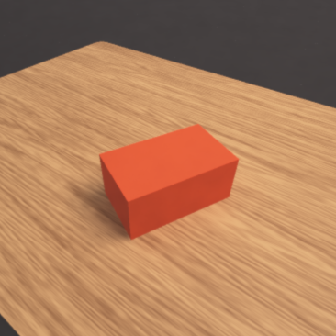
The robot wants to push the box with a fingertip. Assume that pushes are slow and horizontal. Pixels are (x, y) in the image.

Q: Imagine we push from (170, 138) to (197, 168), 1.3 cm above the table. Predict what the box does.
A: It slides, and turns clockwise by about 30° (seen from above).
